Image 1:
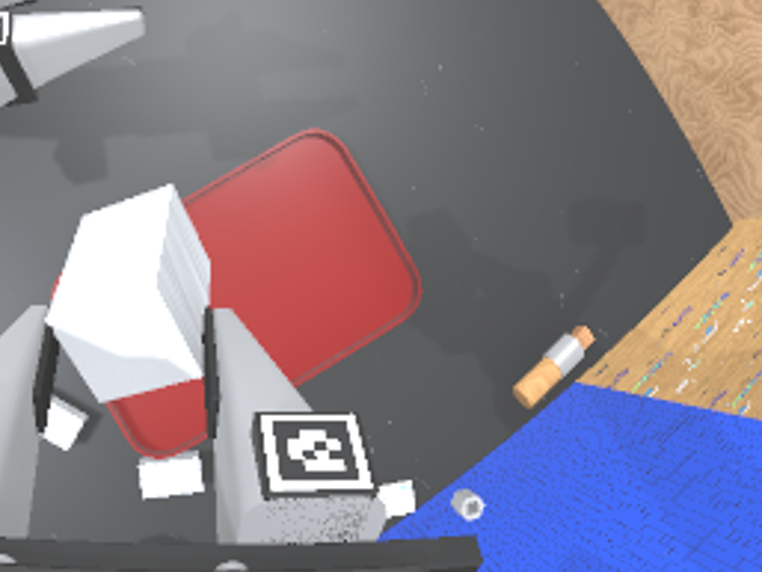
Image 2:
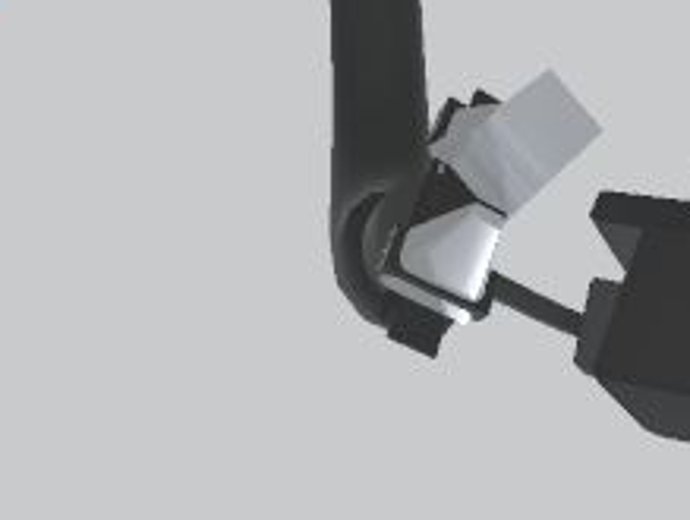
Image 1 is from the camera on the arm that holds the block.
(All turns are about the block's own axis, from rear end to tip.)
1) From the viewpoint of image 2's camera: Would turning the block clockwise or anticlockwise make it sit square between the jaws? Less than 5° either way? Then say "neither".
Anticlockwise

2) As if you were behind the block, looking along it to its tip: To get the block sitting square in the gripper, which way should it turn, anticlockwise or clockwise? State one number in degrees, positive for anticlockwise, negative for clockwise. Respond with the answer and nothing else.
-25

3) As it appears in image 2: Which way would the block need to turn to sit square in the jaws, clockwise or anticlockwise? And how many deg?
25° anticlockwise

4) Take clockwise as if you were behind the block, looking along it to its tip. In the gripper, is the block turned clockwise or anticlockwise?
Anticlockwise
